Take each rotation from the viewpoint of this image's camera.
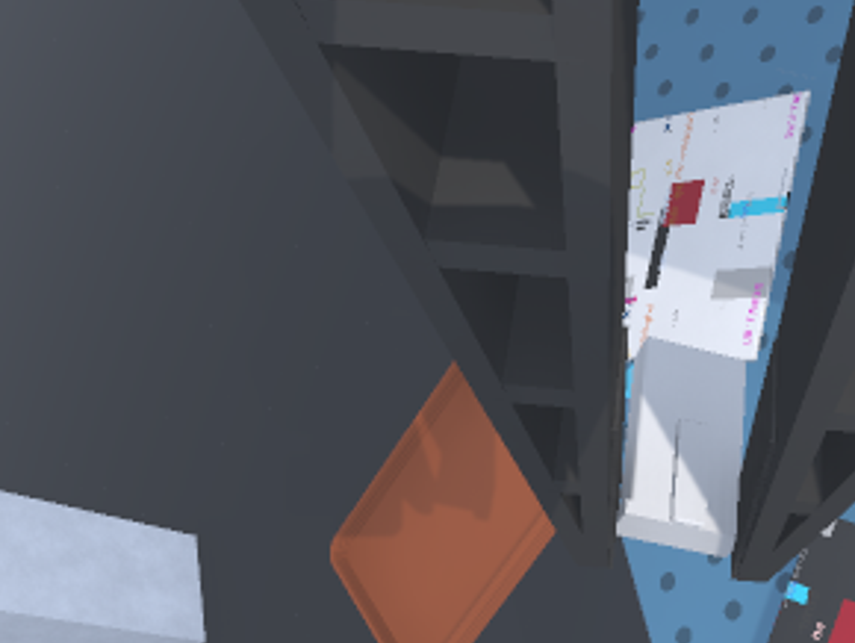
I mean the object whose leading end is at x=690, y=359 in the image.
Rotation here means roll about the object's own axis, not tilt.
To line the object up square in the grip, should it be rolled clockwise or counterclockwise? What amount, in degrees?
15.9° counterclockwise
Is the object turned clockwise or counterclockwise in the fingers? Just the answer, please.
Clockwise
